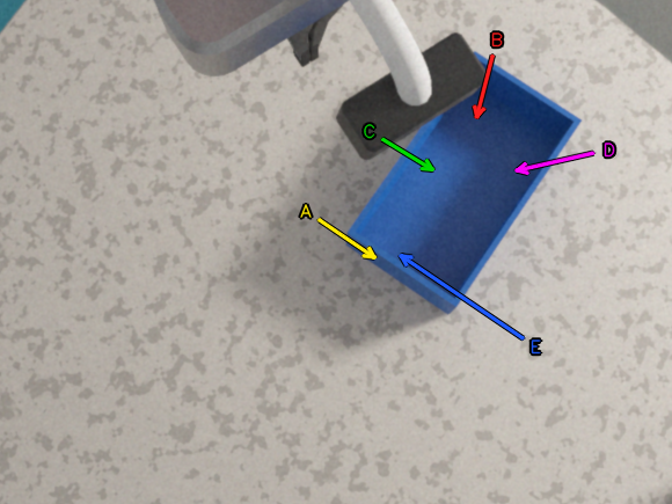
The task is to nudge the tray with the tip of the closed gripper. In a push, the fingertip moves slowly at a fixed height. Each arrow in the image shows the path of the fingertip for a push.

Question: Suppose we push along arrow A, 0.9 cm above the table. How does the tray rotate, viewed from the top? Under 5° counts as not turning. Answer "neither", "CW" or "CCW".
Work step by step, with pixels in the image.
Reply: The push goes from (319, 220) to (374, 257).
In the image, it goes mostly right.
The center of mass is at (460, 186).
The push's line passes below the center of mass.
Pushing right, below the center of mass, turns it counterclockwise.
Answer: CCW
